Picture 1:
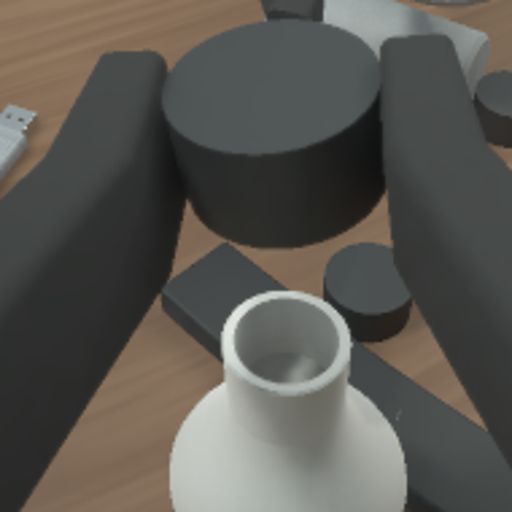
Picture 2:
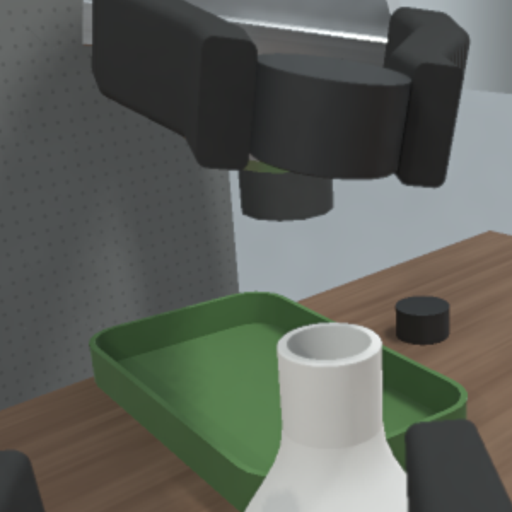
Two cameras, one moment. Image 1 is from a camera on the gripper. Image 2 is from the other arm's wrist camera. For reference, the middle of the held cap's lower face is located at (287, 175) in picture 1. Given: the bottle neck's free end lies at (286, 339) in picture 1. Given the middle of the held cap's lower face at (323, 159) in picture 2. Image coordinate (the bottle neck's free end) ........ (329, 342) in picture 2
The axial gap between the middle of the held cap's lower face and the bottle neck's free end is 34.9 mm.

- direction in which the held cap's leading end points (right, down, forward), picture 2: [-0.14, 0.90, 0.41]
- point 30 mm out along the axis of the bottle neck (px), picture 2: (322, 184)

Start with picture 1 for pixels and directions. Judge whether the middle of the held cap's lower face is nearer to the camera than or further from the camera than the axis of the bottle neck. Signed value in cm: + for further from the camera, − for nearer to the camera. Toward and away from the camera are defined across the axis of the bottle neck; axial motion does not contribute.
+0.2
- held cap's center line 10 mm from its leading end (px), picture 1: (276, 114)

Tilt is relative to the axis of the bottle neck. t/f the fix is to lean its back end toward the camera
true

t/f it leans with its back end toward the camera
false
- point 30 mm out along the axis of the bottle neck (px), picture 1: (286, 211)
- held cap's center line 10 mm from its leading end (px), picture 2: (330, 99)
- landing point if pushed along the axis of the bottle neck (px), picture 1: (286, 330)

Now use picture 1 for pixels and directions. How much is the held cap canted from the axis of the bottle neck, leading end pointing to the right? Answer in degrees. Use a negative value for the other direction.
+9

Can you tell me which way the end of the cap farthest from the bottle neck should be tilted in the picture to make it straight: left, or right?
Right
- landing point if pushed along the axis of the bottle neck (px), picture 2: (330, 345)

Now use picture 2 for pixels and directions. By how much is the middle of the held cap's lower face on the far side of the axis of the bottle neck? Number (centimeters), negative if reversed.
-0.2

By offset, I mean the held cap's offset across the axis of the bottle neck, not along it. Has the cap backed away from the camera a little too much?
No
